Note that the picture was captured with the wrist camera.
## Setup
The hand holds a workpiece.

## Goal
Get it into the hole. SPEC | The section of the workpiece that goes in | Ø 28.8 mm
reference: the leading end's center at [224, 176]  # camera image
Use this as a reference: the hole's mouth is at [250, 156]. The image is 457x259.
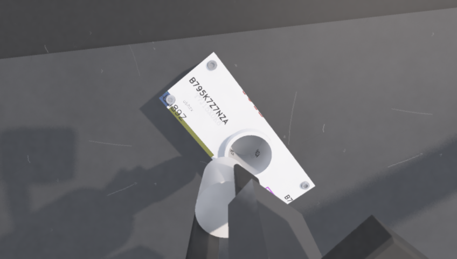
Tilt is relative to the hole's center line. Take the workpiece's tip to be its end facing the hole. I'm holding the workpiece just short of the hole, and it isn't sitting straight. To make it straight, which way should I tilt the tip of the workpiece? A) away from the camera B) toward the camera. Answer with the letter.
B
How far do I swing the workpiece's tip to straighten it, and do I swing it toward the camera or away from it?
2.2°, toward the camera
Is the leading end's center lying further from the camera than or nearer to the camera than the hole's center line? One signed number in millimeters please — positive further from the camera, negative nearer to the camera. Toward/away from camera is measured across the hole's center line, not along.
7.2
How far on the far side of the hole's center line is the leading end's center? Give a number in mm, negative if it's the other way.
7.2
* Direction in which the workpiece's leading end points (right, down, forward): [-0.04, -0.25, 0.97]
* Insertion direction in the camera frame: [-0.01, -0.29, 0.96]
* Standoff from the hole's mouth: 10.2 mm
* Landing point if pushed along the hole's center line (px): [224, 169]
